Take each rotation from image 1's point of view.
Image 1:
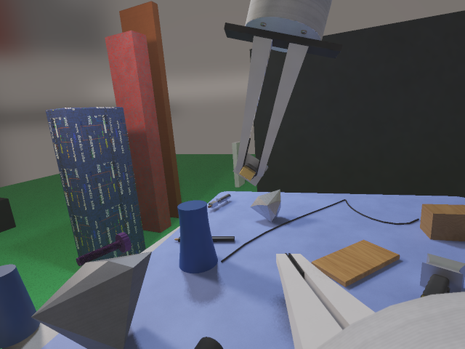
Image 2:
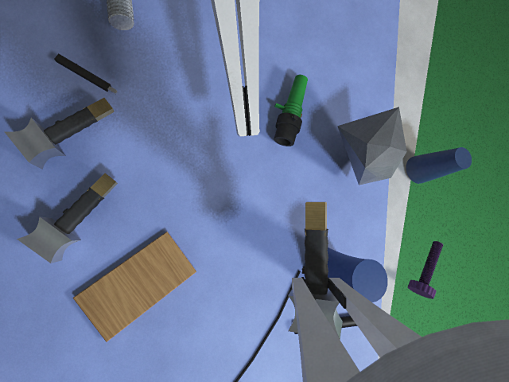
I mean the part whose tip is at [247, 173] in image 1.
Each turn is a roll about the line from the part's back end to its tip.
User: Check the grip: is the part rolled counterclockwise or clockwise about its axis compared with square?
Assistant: Clockwise
